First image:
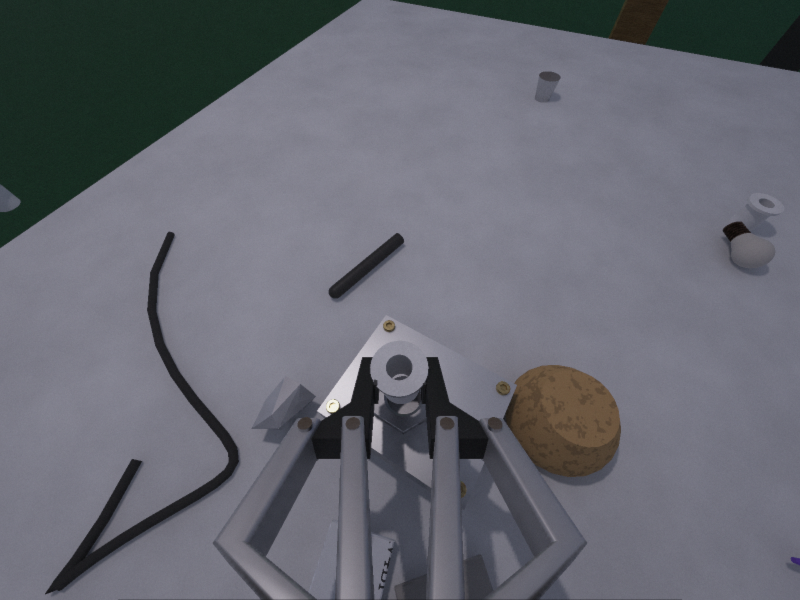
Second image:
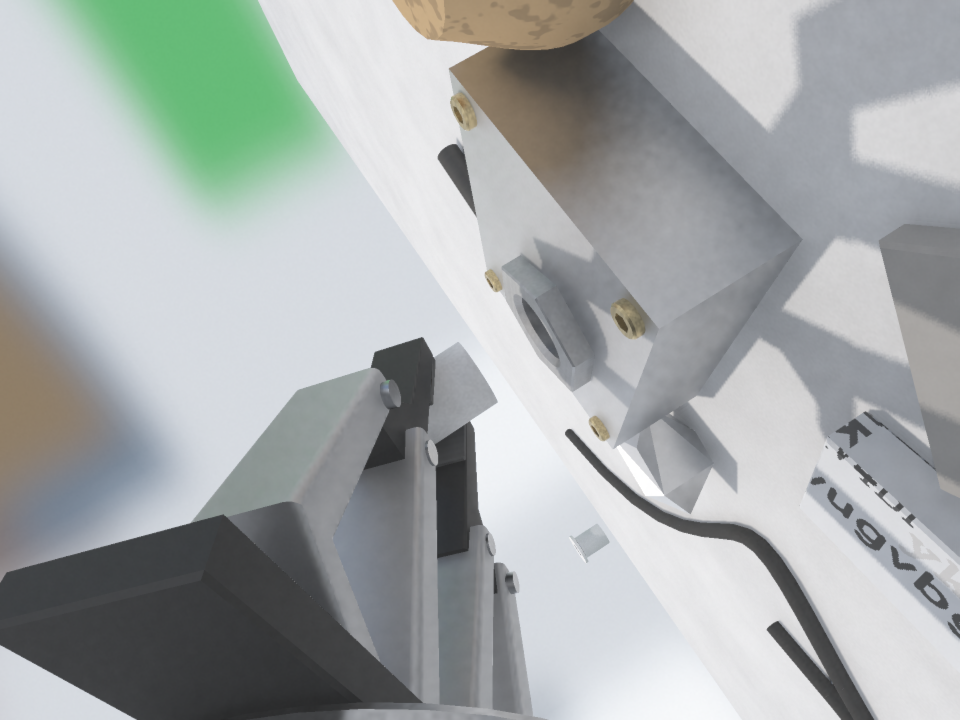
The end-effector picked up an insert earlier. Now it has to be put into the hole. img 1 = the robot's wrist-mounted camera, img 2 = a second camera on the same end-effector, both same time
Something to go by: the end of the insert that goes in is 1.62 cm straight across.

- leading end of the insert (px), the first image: [401, 385]
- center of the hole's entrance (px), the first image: [403, 395]
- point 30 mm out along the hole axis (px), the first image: [404, 374]
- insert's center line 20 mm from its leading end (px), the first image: [399, 369]
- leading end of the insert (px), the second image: [477, 372]
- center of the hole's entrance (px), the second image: [536, 331]
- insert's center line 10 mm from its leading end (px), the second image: [440, 396]
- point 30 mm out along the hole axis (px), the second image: [421, 401]
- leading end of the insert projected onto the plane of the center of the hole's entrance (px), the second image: [538, 335]
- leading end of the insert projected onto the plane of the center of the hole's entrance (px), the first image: [401, 395]
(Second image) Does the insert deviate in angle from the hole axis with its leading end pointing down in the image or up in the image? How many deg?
up, 2 degrees
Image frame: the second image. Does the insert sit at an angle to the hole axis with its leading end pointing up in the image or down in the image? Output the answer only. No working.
up
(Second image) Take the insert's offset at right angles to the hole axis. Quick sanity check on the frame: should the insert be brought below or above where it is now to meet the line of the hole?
Above
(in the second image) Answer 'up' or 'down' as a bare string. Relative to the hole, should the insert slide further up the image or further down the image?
up
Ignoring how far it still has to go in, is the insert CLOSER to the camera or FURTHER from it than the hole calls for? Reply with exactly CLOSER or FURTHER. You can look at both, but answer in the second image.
FURTHER
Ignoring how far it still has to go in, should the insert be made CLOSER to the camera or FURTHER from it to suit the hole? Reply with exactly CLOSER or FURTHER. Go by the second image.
CLOSER
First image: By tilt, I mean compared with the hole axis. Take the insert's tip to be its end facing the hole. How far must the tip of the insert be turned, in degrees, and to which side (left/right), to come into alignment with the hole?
2 degrees, left
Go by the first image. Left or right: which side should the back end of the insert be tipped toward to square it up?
Right
